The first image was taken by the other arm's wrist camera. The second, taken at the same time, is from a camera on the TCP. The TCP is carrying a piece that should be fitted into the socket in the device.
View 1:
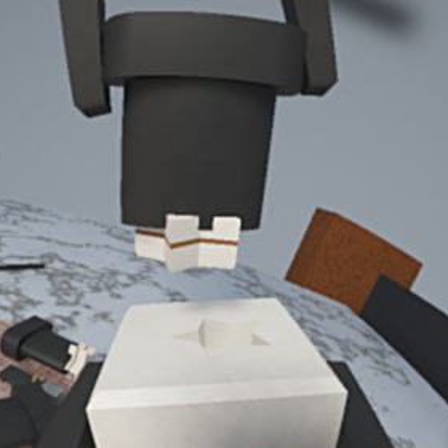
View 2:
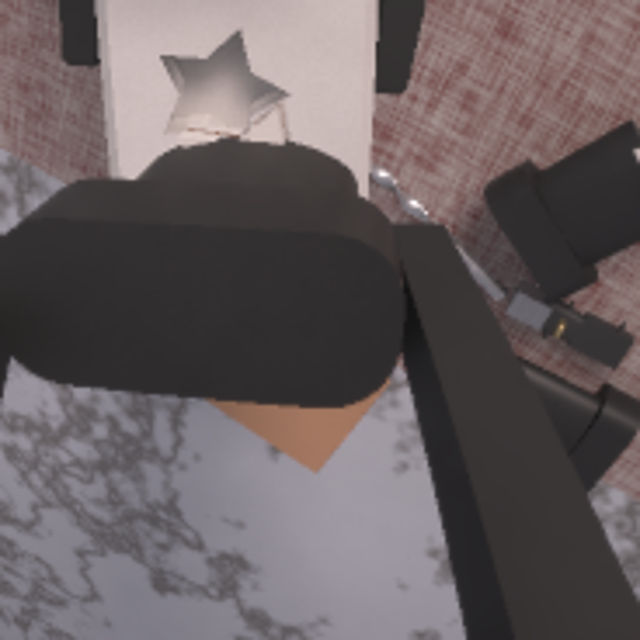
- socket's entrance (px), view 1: [223, 334]
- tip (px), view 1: [188, 256]
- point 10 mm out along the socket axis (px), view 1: [222, 292]
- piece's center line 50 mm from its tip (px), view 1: [205, 38]
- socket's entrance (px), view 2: [219, 94]
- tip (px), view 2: [257, 168]
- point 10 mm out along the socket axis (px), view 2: [214, 113]
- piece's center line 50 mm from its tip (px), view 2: [193, 302]
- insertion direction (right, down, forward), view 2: [0.05, -0.53, 0.85]
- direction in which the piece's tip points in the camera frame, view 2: [0.14, -0.39, 0.91]
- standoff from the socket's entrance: 1.7 cm
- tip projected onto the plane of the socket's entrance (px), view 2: [260, 129]
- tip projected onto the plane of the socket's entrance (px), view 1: [192, 325]
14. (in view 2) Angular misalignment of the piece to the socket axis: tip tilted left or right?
right
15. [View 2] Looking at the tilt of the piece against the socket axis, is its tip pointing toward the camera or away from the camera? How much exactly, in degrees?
away, 8°
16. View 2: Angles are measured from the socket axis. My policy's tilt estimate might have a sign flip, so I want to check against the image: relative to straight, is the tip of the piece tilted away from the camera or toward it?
The tip is tilted away from the camera.
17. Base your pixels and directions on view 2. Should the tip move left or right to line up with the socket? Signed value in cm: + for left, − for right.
0.8
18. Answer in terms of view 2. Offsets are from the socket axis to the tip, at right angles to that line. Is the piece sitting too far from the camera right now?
Yes
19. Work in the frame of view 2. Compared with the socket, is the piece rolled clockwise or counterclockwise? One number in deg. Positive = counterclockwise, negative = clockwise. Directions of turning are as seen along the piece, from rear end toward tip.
-1
